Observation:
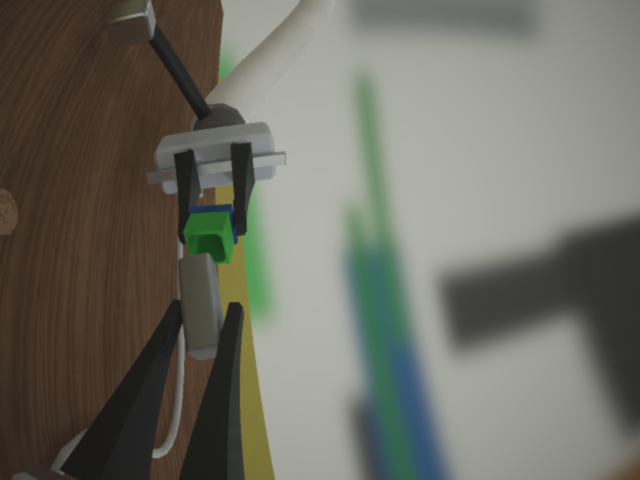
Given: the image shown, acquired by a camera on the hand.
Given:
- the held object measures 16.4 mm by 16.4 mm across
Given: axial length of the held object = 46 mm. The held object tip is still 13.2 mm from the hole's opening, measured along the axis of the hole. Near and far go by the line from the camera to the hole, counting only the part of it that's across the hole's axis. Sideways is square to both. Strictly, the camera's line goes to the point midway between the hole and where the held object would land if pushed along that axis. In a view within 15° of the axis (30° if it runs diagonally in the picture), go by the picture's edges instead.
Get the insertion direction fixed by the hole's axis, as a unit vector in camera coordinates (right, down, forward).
[-0.09, -0.59, 0.80]
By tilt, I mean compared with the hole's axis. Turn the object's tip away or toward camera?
away
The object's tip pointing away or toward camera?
toward
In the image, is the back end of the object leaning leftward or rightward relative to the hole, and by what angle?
Rightward, 18°
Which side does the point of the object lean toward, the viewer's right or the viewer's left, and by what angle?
The viewer's left, 18°
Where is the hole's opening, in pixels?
(206, 248)
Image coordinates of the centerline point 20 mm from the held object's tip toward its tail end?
(201, 300)
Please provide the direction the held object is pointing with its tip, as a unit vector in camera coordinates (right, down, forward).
[-0.28, -0.79, 0.54]
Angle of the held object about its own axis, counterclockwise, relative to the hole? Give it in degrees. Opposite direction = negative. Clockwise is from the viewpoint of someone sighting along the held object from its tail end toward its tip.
3
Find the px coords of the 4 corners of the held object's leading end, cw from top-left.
(178, 258), (207, 251), (215, 267), (187, 274)
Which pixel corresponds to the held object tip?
(197, 263)
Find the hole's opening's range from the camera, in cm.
17.7 cm
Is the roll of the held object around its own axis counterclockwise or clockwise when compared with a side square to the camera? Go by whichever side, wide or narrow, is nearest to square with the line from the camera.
counterclockwise
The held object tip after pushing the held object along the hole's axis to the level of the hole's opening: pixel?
(202, 246)
